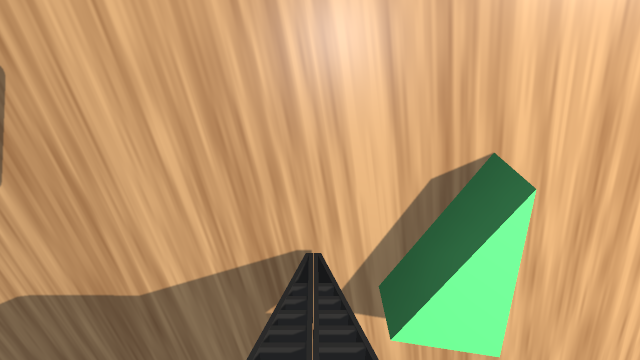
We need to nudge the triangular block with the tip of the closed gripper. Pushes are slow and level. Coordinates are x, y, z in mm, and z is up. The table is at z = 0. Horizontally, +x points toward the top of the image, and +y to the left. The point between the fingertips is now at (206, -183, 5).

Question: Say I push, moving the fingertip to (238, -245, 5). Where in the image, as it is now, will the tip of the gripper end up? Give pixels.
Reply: (477, 200)

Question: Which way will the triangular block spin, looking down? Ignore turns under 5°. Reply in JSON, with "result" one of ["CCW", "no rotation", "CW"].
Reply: {"result": "CW"}

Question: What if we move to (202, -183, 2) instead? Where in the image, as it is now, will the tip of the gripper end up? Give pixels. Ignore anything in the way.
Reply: (313, 271)
